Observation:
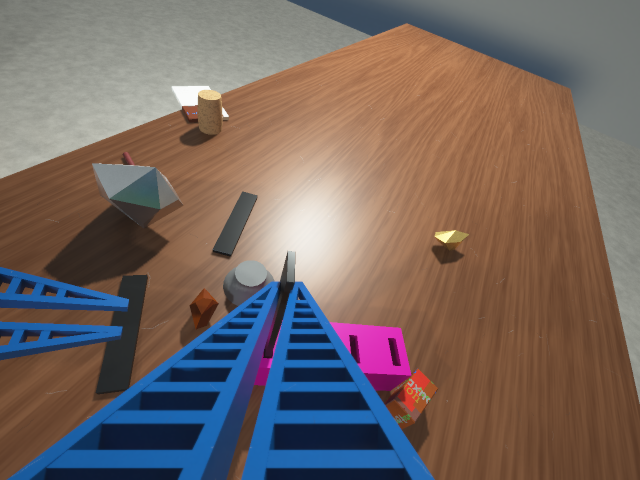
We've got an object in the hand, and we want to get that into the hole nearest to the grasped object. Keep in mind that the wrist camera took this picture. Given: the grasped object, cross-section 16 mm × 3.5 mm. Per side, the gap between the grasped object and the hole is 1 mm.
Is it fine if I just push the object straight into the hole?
Yes. It's lined up and straight, so slide it straight in.
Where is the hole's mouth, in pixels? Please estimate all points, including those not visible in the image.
(269, 343)
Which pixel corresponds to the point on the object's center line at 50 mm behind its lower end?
(280, 301)
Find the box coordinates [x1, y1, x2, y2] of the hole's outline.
[263, 328, 274, 358]
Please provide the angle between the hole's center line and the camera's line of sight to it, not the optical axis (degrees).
23 degrees
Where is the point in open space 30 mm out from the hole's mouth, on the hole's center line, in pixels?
(275, 320)
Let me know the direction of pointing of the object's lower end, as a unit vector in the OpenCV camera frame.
[-0.22, 0.66, 0.72]
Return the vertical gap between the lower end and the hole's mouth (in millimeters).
0.2 mm
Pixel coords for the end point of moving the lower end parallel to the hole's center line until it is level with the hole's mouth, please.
(268, 343)
